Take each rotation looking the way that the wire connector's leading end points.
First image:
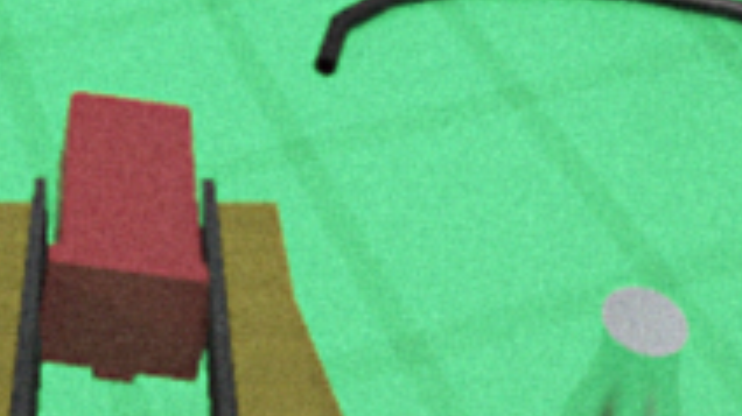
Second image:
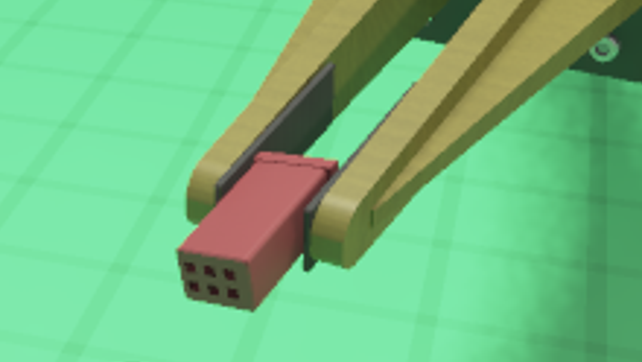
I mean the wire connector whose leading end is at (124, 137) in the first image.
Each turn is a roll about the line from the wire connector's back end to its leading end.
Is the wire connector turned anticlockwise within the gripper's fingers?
no

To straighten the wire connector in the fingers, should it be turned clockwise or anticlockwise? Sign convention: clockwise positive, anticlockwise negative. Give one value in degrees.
-9
